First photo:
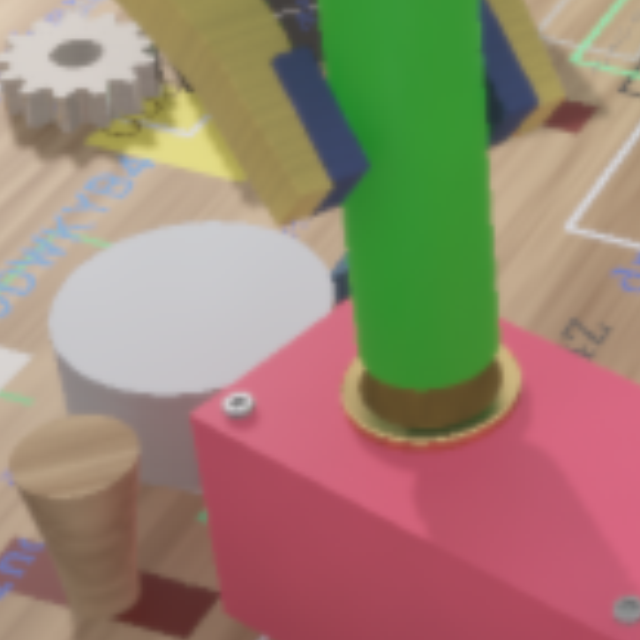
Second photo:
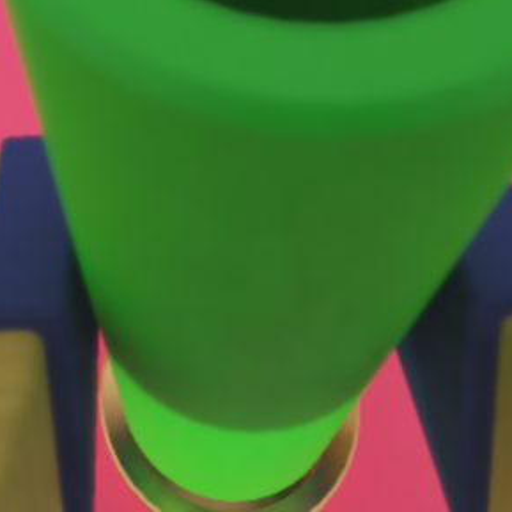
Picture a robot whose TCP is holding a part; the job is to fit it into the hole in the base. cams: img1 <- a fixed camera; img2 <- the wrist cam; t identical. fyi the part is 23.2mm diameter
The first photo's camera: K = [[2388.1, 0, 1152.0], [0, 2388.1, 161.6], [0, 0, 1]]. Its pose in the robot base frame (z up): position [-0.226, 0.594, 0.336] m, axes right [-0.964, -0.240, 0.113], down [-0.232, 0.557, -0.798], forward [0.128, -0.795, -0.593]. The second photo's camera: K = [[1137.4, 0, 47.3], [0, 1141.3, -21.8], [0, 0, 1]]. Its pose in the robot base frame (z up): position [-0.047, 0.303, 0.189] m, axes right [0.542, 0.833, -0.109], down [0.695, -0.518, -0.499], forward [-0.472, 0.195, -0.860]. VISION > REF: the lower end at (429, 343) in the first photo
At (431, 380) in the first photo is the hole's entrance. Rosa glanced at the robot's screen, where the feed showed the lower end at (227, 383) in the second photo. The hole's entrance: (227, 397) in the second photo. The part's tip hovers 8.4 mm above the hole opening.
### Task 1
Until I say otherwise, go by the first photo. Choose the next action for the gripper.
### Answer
It's lined up and straight, so slide it straight in.
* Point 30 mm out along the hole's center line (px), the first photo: (419, 244)
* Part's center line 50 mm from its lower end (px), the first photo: (408, 101)
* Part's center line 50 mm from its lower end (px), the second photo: (247, 244)
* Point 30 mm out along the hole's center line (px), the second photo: (236, 337)
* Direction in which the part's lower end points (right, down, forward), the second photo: [0.11, 0.50, 0.86]
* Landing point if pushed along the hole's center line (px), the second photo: (225, 397)
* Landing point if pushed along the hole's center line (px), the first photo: (432, 380)
